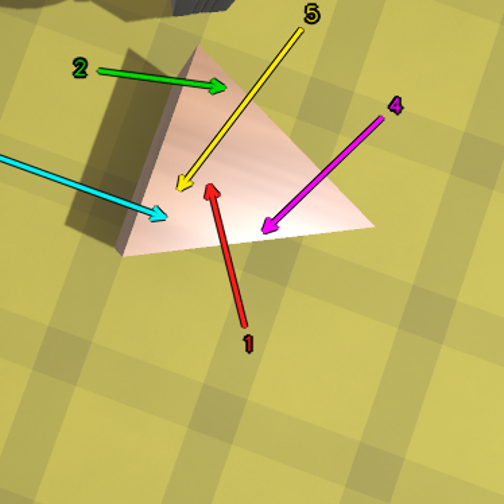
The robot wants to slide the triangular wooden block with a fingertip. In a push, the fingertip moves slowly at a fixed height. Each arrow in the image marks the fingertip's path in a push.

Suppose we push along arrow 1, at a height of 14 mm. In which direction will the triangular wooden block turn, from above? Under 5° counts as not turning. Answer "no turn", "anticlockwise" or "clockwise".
no turn
